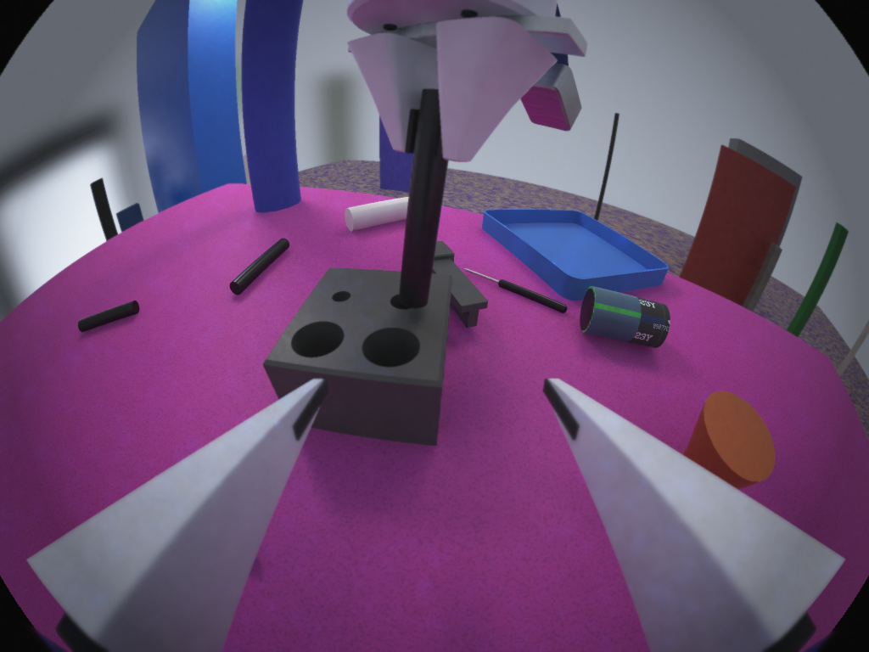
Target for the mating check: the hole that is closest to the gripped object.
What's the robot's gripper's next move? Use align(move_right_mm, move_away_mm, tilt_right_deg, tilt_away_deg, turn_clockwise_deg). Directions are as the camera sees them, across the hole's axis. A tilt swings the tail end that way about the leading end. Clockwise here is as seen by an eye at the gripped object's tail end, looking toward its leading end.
align(-4.1, 7.2, -6, -3, 0)
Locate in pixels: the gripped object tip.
(413, 300)
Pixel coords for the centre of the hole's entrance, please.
(404, 301)
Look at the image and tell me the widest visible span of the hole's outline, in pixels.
29 px
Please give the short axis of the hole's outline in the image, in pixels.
16 px
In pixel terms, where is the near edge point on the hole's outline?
(404, 309)
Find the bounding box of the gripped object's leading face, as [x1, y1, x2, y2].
[398, 293, 427, 308]
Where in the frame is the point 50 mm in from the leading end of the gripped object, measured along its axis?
(426, 188)
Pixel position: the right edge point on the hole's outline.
(418, 300)
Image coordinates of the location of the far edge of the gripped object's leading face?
(412, 293)
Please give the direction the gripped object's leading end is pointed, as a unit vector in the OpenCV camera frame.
[-0.13, 0.81, 0.57]
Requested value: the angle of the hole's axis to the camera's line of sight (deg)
56°
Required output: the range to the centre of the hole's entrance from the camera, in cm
14.8 cm
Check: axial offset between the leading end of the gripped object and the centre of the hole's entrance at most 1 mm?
no
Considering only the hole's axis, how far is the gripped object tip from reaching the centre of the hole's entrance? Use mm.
5 mm
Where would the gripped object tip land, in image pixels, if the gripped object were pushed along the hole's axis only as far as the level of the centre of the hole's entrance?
(413, 309)
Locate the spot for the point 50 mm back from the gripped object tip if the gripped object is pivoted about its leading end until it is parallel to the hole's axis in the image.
(413, 189)
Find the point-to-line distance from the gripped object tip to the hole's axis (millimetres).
8 mm
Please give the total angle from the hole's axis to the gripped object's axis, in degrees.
6°
